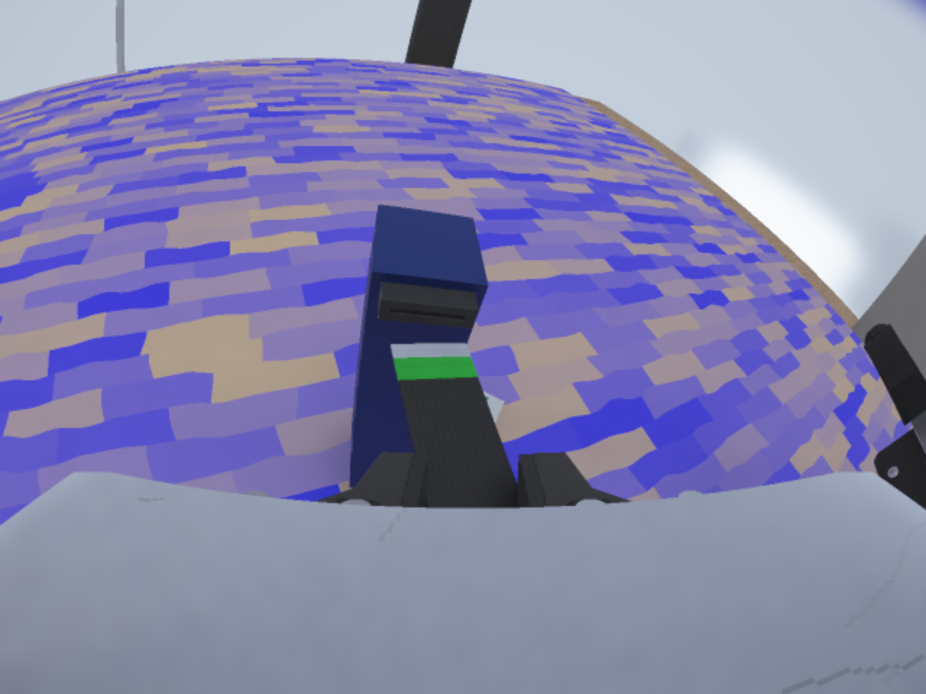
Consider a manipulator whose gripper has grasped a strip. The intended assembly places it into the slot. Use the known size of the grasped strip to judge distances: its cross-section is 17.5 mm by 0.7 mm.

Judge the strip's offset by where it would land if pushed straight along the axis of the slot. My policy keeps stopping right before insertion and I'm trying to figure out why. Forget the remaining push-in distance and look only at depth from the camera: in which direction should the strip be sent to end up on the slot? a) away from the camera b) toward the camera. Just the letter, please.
b
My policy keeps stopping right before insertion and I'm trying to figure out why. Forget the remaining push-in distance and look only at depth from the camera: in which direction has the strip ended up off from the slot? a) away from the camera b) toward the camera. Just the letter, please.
a
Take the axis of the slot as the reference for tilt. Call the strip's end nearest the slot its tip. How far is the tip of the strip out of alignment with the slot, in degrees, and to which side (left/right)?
9 degrees, left
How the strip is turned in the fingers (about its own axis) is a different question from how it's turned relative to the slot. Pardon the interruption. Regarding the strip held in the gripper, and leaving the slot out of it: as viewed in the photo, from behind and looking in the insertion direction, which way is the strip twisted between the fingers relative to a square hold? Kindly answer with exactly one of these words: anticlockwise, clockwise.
clockwise
